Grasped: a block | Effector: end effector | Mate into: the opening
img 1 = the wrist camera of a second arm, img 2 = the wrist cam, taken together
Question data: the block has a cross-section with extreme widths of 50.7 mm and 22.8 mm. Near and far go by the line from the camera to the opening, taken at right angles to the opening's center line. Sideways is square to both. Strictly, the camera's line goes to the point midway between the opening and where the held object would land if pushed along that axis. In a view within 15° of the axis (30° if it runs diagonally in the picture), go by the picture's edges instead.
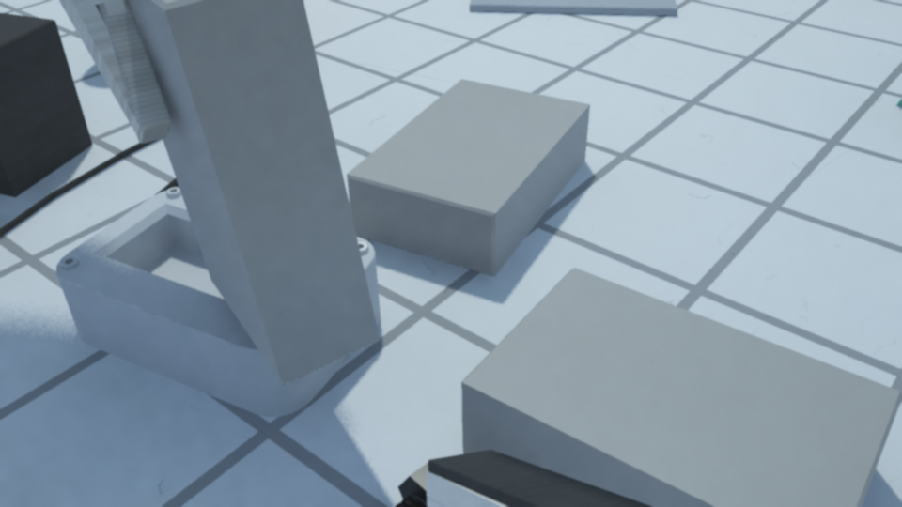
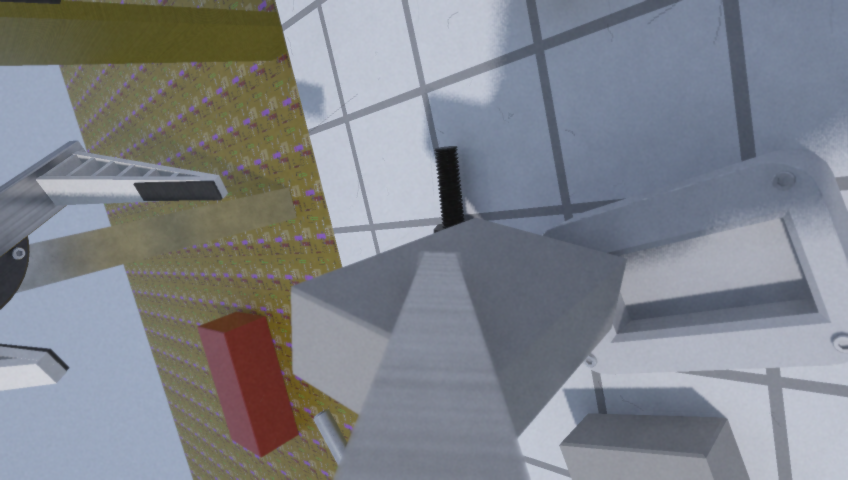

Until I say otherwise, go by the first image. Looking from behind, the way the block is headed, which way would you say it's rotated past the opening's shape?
Clockwise.
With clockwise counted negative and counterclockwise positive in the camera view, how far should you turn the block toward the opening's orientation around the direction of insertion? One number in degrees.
+31°
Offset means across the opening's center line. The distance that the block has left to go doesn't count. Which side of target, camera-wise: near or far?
Near.
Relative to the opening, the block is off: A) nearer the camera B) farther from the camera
A
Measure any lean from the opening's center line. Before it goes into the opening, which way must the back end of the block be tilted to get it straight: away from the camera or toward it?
The back end must be tilted 5° toward the camera.
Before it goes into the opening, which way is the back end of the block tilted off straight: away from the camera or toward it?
The back end is tilted 5° away from the camera.
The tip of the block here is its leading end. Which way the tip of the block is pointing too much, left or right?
It points too much to the right.
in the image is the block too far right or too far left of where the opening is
too far right
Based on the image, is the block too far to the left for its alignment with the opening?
No
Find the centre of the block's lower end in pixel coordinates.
[289, 310]
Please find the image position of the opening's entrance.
[207, 252]
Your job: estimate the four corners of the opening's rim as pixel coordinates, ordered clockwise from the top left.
[103, 251], [165, 208], [312, 253], [256, 304]
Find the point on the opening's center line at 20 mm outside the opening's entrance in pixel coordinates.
[192, 189]
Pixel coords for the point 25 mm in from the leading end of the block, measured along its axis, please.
[263, 219]
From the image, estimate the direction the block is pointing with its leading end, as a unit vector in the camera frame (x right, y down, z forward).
[0.13, 0.84, 0.52]
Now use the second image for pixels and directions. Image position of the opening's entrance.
[685, 286]
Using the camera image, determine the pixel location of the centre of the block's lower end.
[540, 268]
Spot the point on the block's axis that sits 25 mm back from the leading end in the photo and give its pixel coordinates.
[503, 292]
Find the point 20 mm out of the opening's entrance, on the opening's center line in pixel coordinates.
[658, 313]
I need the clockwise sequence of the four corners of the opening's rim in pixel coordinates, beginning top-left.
[586, 264], [781, 219], [817, 315], [613, 336]
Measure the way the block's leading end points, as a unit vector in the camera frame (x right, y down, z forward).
[0.60, -0.23, 0.76]
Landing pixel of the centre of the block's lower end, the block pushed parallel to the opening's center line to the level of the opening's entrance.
[548, 264]
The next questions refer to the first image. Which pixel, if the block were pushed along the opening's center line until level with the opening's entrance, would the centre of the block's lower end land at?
[292, 326]
